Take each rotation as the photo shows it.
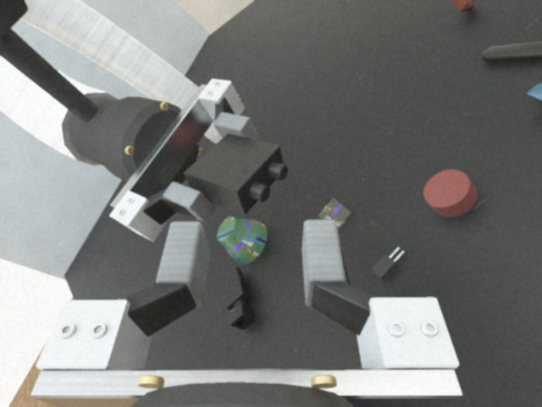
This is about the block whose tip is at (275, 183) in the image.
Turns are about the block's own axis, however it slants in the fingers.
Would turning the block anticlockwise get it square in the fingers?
Yes
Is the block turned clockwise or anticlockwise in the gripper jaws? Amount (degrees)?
16 degrees clockwise
